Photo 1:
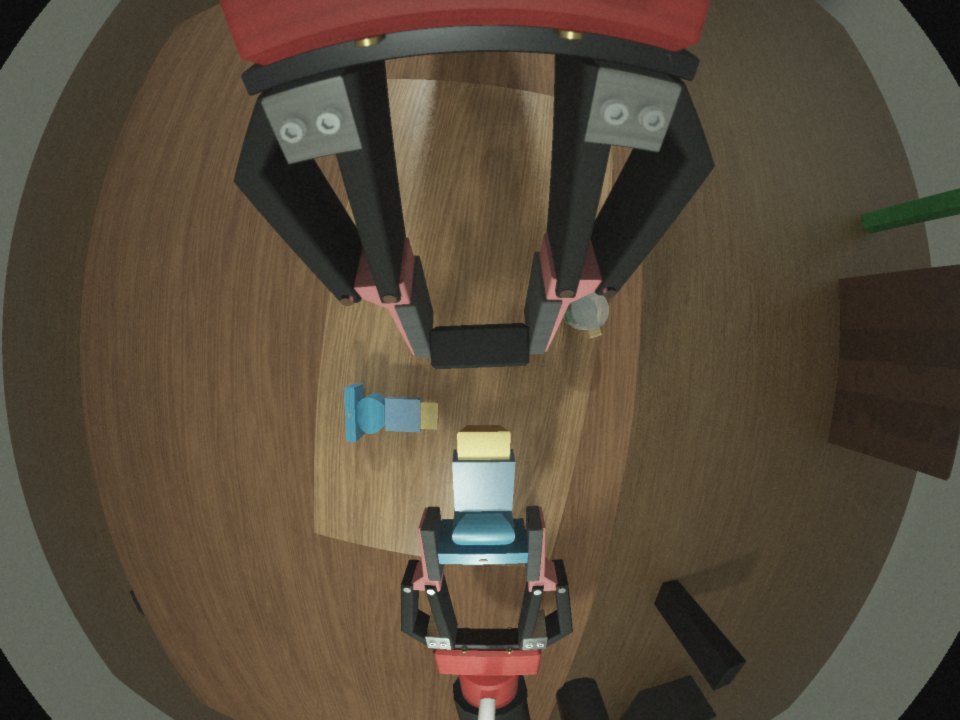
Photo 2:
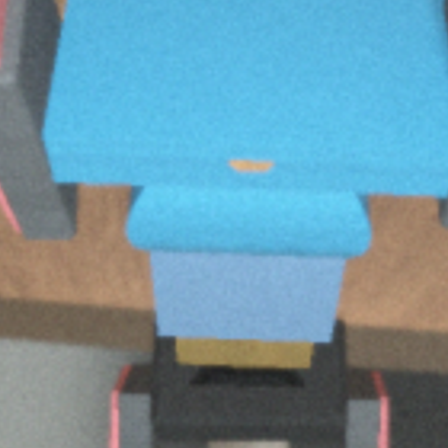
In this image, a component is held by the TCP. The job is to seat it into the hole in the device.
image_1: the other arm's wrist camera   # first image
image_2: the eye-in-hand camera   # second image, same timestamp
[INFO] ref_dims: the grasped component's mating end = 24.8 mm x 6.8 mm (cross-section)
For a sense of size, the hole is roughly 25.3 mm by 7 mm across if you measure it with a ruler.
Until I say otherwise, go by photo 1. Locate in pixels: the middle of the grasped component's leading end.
x=483, y=428
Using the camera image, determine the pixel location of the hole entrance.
x=481, y=362
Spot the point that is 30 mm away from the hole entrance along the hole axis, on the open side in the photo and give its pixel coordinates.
x=484, y=423
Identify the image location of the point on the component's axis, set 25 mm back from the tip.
x=483, y=470
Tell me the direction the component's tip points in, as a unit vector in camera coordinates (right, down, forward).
[-0.01, -0.95, -0.32]
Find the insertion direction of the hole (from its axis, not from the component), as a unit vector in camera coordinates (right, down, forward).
[-0.04, -0.98, -0.18]
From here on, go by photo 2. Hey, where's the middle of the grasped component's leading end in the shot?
x=244, y=350
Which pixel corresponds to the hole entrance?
x=247, y=369
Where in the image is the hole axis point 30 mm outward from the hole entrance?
x=243, y=322
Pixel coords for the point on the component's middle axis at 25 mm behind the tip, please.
x=246, y=285
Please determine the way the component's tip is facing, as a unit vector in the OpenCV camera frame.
[-0.01, 0.55, 0.84]
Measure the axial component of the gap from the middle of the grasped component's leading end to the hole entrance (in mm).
30.2
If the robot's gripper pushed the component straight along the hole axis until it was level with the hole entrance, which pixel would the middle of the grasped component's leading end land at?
x=247, y=395
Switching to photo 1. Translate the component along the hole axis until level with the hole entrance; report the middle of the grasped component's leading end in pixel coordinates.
x=481, y=365
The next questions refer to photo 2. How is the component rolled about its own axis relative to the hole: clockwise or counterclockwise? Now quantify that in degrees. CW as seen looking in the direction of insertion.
1.1° clockwise
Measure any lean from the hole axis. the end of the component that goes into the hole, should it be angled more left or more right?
right
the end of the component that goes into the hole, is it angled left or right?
left
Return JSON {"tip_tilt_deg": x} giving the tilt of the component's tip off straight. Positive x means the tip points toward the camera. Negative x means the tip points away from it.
{"tip_tilt_deg": 7.8}
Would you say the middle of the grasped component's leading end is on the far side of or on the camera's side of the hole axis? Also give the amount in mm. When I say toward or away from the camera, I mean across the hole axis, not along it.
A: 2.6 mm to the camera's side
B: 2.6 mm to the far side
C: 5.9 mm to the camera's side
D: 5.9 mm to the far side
C
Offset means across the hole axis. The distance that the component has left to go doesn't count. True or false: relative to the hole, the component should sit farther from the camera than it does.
True
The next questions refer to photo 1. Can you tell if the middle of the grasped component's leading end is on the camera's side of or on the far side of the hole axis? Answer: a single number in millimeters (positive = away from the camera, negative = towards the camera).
-5.9
